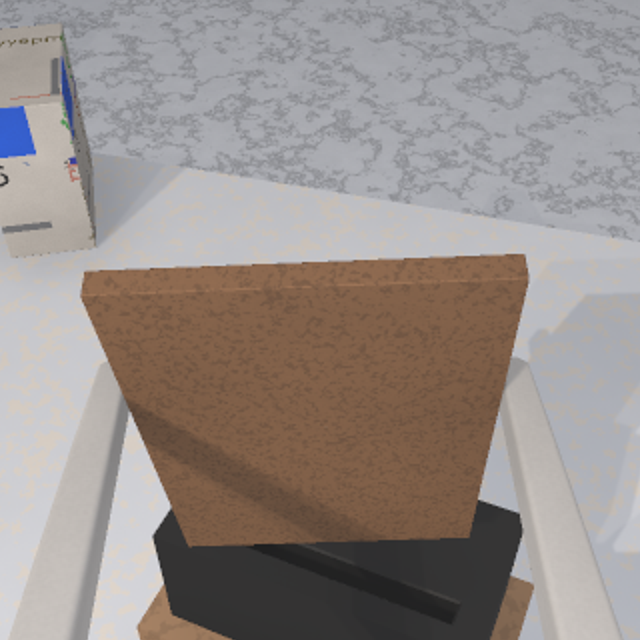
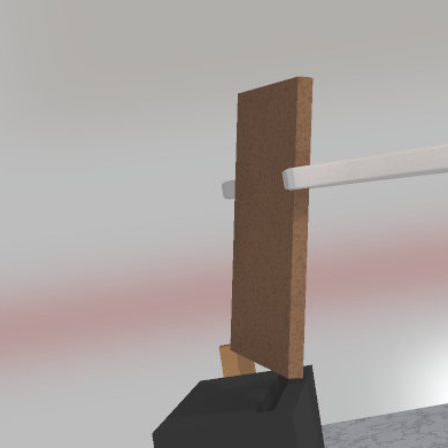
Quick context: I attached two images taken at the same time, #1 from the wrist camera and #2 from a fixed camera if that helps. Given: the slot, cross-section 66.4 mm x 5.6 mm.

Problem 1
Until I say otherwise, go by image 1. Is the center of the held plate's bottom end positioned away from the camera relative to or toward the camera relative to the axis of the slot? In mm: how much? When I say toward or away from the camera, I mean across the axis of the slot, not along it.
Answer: away, 2.4 mm

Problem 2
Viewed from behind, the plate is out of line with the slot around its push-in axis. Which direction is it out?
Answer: Counterclockwise

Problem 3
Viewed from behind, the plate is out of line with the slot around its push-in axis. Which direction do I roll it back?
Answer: Clockwise

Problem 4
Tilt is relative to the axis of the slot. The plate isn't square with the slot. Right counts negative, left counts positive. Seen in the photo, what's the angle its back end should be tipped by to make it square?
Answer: -2.5°

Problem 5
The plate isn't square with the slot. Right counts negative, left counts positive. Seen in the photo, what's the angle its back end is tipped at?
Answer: 2.5°

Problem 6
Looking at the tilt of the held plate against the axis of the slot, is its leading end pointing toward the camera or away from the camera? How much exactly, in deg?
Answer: away, 10.2 degrees

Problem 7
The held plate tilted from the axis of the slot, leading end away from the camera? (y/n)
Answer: yes

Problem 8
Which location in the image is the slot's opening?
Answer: (324, 563)

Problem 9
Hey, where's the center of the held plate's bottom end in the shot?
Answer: (328, 532)

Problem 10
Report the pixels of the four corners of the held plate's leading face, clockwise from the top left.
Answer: (190, 527), (466, 518), (468, 537), (188, 546)

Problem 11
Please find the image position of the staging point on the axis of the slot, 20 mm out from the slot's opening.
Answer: (324, 515)

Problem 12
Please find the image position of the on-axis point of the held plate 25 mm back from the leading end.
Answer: (323, 484)

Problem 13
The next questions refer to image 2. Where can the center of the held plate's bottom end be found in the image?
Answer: (263, 363)

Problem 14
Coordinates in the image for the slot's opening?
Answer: (275, 390)

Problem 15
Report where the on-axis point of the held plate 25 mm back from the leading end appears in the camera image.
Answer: (266, 290)

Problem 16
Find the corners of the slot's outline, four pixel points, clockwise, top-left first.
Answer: (277, 373), (292, 371), (273, 410), (255, 412)

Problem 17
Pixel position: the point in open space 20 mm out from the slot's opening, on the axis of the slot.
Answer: (266, 332)

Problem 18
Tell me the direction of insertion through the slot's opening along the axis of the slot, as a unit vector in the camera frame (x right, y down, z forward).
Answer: [0.14, 0.99, 0.09]

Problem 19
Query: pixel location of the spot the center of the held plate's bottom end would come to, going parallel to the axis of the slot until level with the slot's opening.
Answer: (268, 391)

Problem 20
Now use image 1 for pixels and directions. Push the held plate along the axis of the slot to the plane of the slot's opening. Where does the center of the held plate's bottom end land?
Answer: (327, 555)
